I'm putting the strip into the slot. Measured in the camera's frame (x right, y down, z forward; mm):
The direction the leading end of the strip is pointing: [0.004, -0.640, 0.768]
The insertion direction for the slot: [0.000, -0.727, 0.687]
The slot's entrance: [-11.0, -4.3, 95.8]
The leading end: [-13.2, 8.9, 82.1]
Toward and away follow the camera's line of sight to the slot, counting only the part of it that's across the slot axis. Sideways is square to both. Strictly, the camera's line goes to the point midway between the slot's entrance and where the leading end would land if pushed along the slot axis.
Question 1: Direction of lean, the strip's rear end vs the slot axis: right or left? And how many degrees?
1° left

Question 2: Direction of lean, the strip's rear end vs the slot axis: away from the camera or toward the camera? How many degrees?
7° toward

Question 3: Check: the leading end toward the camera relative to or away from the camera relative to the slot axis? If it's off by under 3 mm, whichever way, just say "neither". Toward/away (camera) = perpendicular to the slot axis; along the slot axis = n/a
neither

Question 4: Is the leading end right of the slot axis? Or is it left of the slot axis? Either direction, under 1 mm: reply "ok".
Left
